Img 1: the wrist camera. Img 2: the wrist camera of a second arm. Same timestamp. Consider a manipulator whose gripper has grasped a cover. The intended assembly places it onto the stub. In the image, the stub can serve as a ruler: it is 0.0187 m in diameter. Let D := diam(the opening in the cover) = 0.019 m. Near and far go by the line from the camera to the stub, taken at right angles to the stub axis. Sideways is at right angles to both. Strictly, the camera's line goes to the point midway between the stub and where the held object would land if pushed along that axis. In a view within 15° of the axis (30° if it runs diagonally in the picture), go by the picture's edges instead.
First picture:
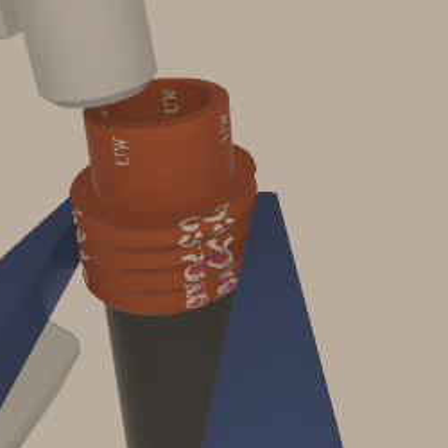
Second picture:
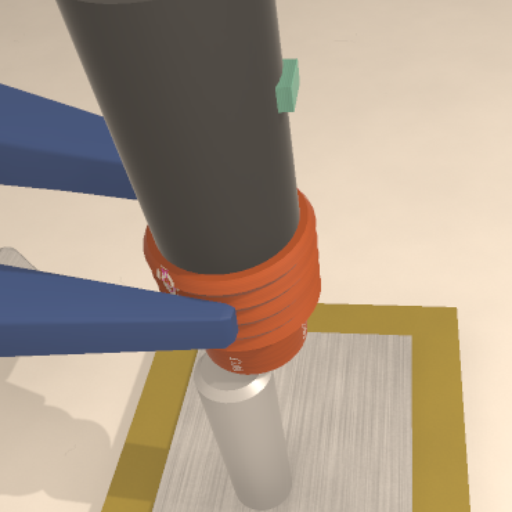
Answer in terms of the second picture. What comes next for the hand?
Swing the cover's rear end 2° right and 4° away from the camera, pivoting on its leading end. Shift the cover 7.1 mm left and 4.8 mm toward the camera. Then guide it straight on.

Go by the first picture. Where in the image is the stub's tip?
(101, 90)

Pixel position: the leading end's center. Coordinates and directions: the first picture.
(157, 100)

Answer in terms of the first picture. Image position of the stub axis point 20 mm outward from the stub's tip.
(125, 197)

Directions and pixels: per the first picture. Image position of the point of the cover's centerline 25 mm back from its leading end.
(171, 226)

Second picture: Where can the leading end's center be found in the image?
(255, 331)

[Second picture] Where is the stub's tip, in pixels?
(231, 365)

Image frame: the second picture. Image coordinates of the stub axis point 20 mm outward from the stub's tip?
(214, 302)

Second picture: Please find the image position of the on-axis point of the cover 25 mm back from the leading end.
(234, 250)

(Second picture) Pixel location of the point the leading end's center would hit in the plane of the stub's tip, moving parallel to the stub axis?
(257, 343)

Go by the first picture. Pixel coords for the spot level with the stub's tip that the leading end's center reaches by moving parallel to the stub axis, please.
(153, 78)

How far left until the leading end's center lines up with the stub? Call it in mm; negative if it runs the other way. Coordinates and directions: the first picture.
8.5

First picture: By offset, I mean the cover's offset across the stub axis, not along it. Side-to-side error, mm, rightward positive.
8.5 mm
